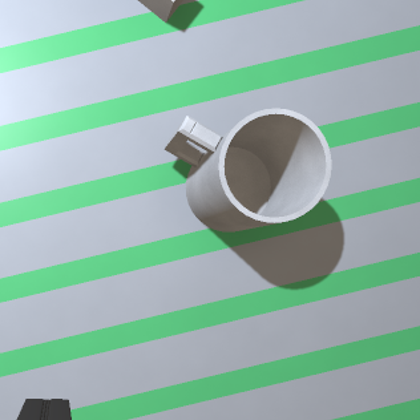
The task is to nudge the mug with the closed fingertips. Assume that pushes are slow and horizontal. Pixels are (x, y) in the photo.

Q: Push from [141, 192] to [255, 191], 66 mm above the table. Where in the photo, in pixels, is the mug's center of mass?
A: [238, 175]

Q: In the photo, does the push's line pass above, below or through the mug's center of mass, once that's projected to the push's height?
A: Below it

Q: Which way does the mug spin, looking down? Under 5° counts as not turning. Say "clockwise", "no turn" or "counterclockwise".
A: counterclockwise
